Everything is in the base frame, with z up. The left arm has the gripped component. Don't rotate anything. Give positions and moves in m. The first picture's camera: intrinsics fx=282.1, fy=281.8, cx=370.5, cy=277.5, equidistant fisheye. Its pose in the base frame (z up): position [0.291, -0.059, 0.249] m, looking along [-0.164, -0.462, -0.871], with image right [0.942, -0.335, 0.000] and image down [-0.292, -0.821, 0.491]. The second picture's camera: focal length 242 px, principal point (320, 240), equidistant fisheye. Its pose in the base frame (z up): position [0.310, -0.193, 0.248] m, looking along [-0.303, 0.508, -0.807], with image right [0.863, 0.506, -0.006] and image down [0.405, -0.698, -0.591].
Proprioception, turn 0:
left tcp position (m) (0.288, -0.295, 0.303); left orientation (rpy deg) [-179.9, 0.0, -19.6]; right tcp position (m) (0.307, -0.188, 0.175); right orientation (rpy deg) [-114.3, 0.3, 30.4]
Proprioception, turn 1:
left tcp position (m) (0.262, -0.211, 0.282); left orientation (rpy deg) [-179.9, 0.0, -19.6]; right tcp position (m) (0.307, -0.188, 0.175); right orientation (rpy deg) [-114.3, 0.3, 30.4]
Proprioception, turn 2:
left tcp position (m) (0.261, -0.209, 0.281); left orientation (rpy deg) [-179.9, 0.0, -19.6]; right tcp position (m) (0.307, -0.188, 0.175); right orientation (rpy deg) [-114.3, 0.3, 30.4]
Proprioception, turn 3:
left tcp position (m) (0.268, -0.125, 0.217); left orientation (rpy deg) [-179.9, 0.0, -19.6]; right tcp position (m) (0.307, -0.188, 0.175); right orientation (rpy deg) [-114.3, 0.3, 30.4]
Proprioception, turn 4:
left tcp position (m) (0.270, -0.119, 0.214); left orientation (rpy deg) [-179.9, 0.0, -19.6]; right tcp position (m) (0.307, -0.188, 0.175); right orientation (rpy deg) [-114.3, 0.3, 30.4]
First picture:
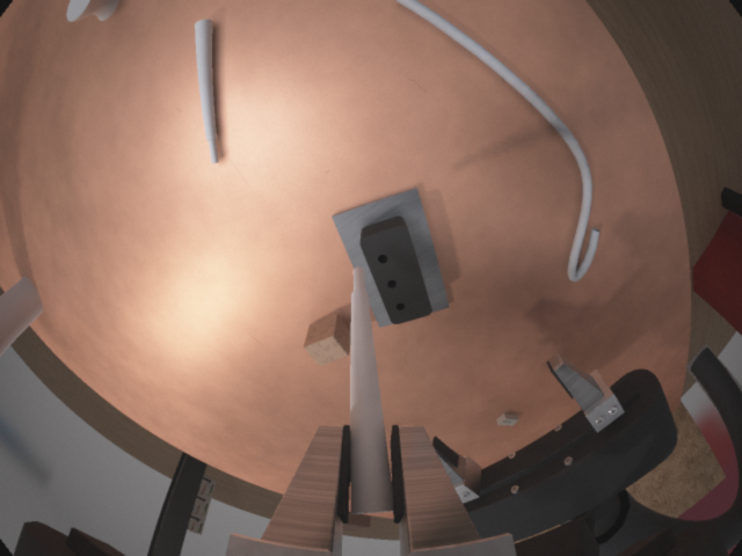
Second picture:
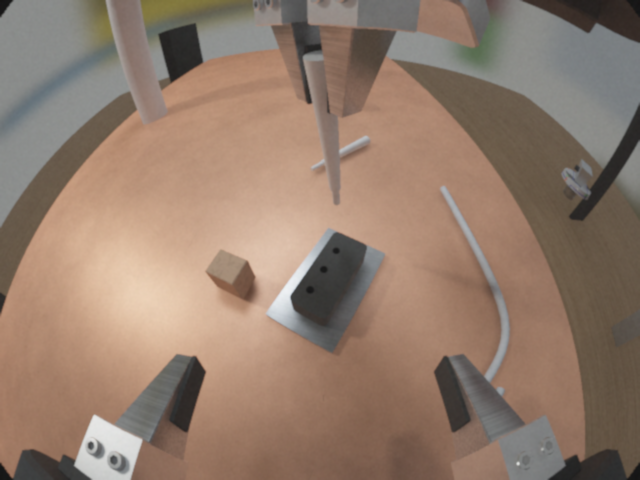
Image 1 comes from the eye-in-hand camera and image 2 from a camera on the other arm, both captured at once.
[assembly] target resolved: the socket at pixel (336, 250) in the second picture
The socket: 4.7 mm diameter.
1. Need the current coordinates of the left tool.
(0.270, -0.119, 0.214)
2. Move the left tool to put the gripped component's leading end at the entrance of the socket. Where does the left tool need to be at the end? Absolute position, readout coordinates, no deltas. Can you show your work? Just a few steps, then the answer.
Now at (0.270, -0.119, 0.214)
Move by (0.007, -0.011, -0.028)
x: 0.270 + 0.007 = 0.277
y: -0.119 - 0.011 = -0.130
z: 0.214 - 0.028 = 0.186
Answer: (0.277, -0.130, 0.186)
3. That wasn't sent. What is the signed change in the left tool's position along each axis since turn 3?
(0.002, 0.006, -0.003)
